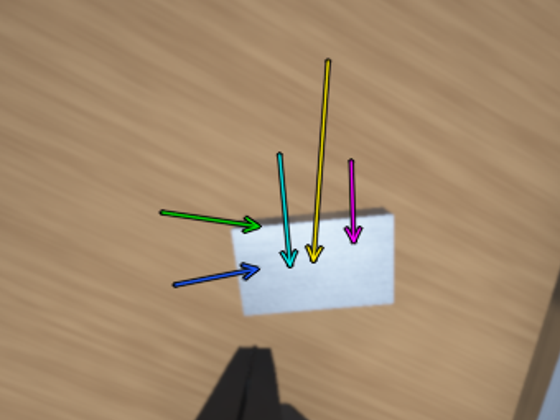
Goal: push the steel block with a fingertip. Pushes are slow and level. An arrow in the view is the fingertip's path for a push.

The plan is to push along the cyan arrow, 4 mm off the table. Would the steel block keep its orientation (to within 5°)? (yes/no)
no
